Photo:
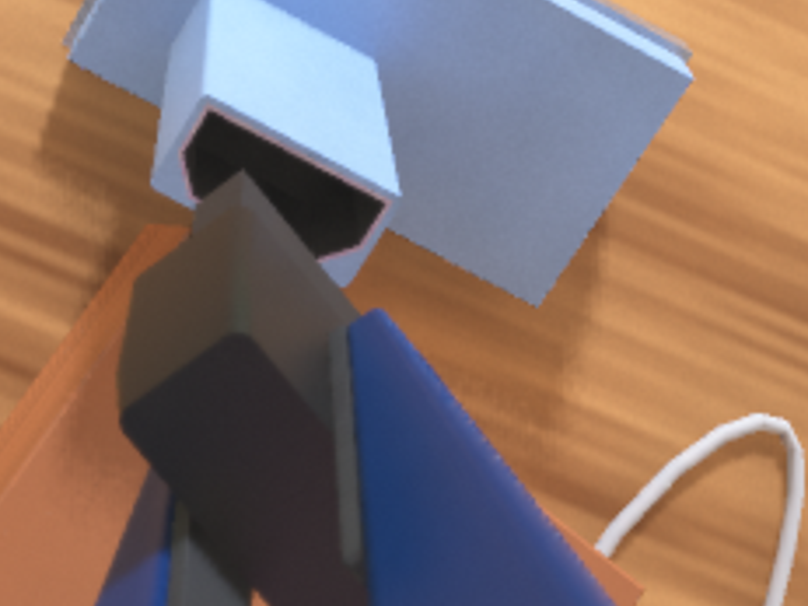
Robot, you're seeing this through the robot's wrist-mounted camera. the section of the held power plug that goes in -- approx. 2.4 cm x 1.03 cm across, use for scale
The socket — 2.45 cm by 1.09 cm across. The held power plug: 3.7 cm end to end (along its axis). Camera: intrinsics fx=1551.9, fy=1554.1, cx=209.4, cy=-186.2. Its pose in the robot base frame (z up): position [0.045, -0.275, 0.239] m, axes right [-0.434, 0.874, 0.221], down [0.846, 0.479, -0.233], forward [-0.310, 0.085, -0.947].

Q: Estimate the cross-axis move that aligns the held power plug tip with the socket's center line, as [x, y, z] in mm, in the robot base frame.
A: [2.8, 2.3, -1.7]
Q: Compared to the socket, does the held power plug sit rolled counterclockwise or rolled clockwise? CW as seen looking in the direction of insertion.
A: Clockwise
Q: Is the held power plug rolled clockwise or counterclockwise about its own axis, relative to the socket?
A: Clockwise
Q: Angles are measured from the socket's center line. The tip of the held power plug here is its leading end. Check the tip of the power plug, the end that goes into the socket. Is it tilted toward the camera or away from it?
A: Away from it
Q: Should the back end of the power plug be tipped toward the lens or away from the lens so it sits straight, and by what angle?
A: Away from the lens, 5°
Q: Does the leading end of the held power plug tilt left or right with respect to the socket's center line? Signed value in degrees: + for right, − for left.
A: 0
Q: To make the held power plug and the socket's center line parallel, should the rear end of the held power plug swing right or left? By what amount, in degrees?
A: 0 degrees
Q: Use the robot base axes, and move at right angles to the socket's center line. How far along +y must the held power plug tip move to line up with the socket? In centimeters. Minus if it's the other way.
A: +0.23
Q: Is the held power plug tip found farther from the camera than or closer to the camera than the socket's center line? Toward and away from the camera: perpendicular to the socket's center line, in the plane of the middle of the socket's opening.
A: Closer
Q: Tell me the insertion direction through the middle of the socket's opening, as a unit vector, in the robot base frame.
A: [-0.51, 0.00, -0.86]
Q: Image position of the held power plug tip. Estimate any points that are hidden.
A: [275, 286]
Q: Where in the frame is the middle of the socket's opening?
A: [275, 192]
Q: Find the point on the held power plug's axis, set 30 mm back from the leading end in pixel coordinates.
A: [278, 447]
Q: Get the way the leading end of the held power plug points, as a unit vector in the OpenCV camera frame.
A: [0.04, -0.15, 0.99]
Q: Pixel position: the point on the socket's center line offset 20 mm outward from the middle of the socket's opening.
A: [277, 278]
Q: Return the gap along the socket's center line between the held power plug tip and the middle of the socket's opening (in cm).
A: 2.86 cm
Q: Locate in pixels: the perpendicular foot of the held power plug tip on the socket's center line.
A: [278, 321]
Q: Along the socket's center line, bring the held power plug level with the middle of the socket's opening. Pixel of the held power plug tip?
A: [273, 161]
